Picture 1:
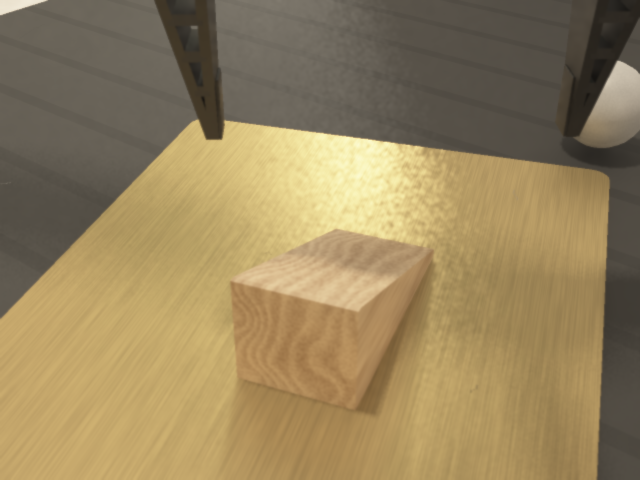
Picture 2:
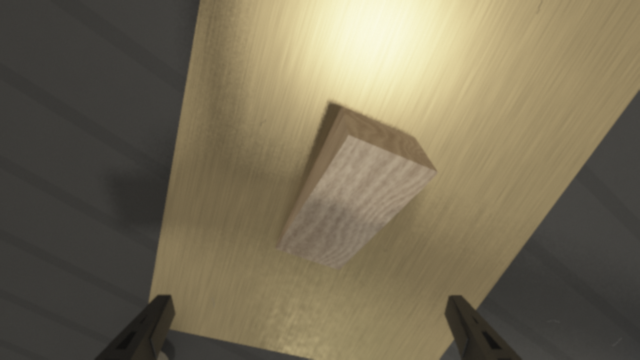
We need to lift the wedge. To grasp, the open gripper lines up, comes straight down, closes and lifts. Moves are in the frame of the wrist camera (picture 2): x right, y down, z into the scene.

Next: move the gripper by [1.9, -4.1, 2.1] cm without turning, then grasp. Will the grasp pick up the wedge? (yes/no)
no

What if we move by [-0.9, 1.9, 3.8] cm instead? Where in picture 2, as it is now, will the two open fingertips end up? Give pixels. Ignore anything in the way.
[186, 316] and [403, 316]

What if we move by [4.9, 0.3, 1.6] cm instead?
[300, 297] and [545, 298]
